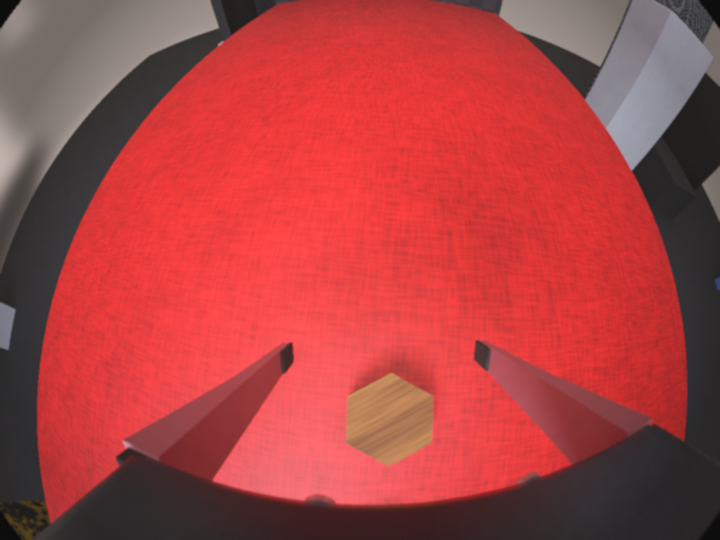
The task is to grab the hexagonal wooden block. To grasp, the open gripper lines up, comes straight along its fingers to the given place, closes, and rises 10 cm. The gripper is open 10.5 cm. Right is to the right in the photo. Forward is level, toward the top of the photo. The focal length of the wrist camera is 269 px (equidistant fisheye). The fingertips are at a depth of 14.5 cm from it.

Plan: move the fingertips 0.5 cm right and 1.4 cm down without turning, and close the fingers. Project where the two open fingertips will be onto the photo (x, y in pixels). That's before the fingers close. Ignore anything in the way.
[306, 354] and [472, 352]

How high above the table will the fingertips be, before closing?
2.9 cm

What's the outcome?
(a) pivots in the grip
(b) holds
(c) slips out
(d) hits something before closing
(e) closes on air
e
